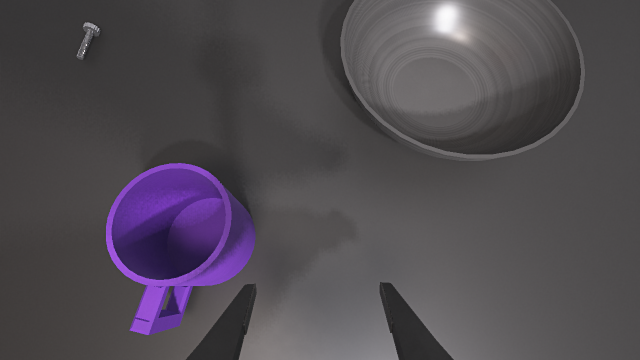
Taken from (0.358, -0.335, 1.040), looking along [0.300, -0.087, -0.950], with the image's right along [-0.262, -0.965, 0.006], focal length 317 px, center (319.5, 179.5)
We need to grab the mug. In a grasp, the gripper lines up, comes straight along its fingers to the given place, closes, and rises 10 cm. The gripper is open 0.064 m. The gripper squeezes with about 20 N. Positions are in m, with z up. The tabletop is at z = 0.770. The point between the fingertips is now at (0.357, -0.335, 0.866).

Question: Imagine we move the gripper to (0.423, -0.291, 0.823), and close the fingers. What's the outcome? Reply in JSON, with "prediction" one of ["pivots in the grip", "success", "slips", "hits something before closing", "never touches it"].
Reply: {"prediction": "success"}

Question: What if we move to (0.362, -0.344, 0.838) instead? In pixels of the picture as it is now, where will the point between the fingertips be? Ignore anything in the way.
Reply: (329, 273)

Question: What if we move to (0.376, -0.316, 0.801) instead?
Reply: (285, 267)

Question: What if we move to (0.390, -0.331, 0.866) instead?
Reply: (294, 228)

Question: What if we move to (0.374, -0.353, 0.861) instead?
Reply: (341, 247)
